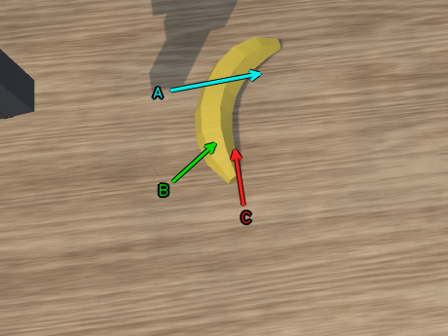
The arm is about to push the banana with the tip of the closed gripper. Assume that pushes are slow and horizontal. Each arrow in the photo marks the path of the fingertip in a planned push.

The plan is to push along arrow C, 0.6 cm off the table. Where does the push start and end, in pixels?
From [243, 204] to [235, 150]

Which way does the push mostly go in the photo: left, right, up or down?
up

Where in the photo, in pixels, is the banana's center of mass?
[227, 95]

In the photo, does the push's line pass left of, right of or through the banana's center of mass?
Through it

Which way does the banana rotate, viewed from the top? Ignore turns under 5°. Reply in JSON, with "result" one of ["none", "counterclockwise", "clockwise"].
{"result": "none"}
